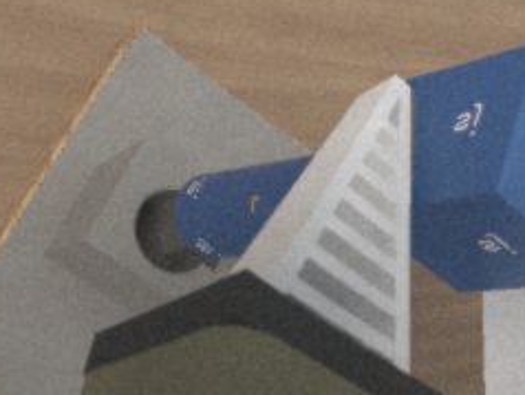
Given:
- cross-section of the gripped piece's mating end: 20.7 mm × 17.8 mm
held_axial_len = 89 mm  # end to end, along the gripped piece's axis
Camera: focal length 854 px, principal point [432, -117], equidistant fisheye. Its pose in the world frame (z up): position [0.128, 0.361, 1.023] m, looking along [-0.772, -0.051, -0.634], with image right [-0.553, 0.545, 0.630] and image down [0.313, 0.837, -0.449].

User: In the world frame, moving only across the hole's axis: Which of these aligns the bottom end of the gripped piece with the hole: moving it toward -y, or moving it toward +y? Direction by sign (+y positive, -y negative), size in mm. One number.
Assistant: 1
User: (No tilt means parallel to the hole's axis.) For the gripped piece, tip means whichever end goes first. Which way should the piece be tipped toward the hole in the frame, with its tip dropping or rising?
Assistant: dropping
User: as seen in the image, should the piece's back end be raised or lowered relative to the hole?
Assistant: it should be raised.
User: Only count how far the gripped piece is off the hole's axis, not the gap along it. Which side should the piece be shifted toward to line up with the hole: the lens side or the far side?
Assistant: the lens side
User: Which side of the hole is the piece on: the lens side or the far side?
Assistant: the far side
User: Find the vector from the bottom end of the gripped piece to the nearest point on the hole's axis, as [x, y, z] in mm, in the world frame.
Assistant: [1.3, 0.6, 0.0]
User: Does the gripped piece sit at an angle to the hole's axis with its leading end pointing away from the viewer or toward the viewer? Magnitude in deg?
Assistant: 6° toward
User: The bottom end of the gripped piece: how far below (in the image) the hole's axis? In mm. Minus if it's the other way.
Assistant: -1
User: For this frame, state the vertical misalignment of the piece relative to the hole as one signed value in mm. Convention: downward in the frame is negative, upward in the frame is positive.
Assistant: +1 mm
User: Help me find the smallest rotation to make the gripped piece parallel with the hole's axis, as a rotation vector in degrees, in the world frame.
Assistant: [8, 4, 0]
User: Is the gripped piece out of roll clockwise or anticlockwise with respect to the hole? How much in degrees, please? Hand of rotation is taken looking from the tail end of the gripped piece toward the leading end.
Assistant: 0°
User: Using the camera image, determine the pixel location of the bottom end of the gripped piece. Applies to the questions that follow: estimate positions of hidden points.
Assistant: [209, 215]
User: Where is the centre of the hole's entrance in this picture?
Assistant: [176, 230]
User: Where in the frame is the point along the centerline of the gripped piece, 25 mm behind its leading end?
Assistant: [282, 207]
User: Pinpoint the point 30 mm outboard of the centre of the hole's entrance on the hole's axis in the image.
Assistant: [236, 212]
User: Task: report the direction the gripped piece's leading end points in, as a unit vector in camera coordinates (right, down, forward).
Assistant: [-0.74, 0.34, 0.58]
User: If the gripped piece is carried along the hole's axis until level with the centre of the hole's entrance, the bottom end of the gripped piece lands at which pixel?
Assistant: [179, 225]
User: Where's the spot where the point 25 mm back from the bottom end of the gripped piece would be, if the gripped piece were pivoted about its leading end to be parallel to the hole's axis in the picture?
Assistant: [266, 196]
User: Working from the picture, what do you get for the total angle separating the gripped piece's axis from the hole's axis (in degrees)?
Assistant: 9
